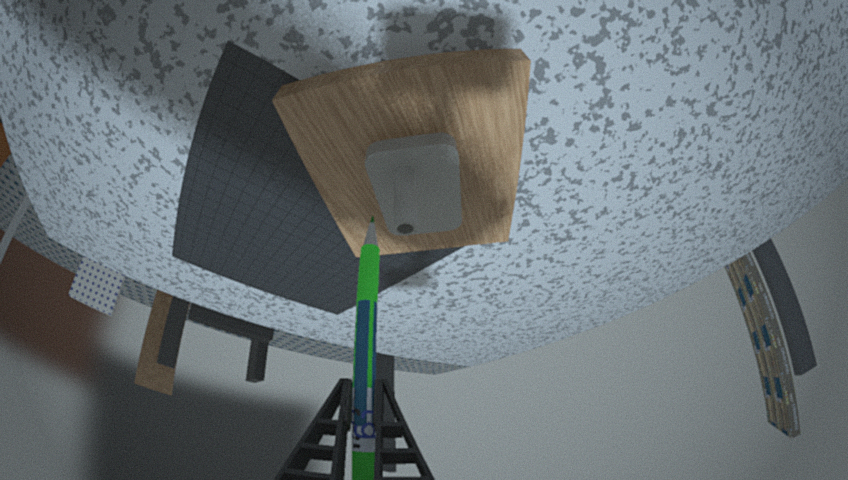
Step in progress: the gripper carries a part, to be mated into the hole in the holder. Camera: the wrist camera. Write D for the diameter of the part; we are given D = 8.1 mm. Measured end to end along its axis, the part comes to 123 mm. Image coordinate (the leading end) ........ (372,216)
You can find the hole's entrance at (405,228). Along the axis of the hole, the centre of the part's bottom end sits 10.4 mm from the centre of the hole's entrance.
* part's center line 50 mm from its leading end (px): (366,322)
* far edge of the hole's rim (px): (404,233)
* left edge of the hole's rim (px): (396,228)
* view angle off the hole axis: 53 degrees
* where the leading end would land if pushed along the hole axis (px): (374,199)

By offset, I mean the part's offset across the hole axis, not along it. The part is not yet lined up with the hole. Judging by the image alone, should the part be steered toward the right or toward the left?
Toward the right

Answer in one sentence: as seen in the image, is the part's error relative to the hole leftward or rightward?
Its error is leftward.

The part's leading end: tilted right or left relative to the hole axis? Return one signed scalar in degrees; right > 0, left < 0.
0

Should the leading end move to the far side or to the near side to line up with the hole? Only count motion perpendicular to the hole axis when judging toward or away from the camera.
far side

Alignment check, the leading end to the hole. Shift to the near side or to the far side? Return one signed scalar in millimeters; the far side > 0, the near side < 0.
23.0
